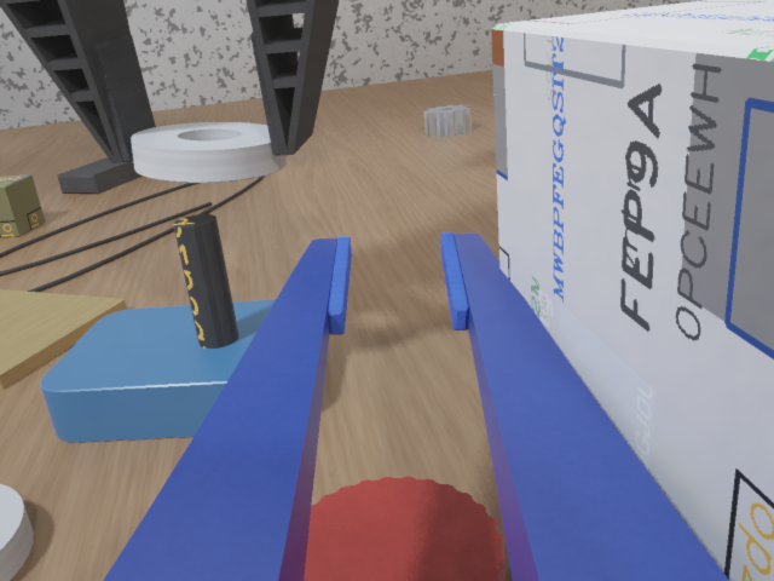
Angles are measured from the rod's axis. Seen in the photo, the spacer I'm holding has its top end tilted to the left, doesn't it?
No

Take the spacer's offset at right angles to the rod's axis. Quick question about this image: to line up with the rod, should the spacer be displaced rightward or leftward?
It should be displaced leftward.
